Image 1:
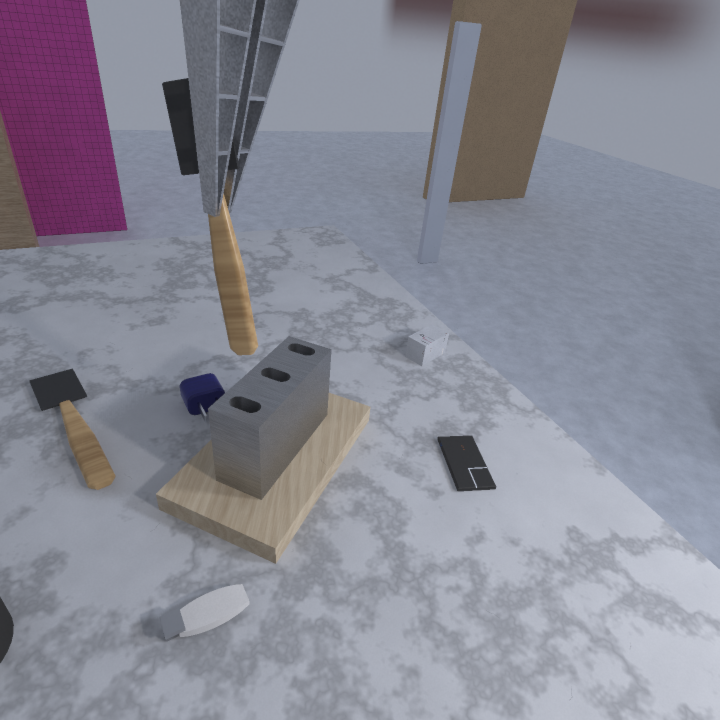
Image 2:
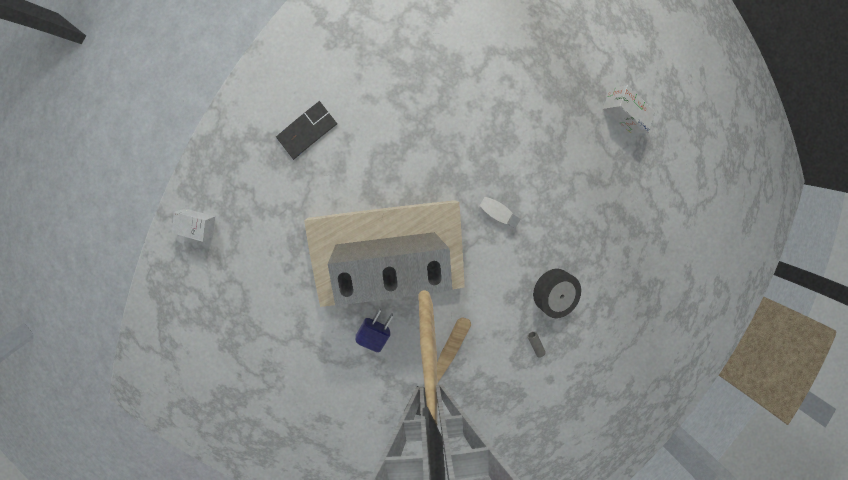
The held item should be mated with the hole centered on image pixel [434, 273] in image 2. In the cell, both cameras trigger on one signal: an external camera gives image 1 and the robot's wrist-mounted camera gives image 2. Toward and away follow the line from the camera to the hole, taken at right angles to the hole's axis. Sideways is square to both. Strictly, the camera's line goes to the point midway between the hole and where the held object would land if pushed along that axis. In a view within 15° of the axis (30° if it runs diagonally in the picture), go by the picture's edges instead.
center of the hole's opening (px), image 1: (245, 404)
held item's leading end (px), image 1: (245, 353)
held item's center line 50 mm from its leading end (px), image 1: (227, 261)
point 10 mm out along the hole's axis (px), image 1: (244, 390)
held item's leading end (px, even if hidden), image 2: (425, 296)
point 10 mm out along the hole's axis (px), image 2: (437, 277)
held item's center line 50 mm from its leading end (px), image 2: (429, 354)
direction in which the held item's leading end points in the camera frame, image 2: [-0.03, -0.48, 0.87]
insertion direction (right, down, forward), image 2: [-0.16, -0.23, 0.96]
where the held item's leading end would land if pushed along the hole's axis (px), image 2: (420, 282)
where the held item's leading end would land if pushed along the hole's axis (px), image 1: (247, 390)
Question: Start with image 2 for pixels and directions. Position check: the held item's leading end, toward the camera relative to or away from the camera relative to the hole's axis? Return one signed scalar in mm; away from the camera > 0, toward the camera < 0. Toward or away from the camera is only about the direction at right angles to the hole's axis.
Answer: 1.8
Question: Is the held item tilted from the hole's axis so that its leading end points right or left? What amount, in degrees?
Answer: right, 13°
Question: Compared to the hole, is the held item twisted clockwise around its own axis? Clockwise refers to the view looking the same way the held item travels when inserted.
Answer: no
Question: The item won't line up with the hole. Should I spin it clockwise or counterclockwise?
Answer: Spin it 10° clockwise.
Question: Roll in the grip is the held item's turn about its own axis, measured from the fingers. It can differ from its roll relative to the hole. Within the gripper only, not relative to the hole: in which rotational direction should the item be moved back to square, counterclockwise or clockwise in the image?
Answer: Clockwise
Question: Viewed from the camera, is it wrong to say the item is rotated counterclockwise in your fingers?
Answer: No
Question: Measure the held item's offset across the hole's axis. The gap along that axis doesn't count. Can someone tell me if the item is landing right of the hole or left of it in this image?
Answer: It's landing left of it.
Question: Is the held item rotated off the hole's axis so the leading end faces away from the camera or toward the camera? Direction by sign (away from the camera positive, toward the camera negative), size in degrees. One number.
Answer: -12
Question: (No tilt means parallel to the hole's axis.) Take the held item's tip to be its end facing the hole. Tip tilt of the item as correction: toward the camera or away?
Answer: As correction, the tip should be tilted 12° away from the camera.
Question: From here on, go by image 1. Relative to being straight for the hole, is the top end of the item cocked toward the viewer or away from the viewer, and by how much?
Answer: Away from the viewer, 16°
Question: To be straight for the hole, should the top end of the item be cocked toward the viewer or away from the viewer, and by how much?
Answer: Toward the viewer, 16°
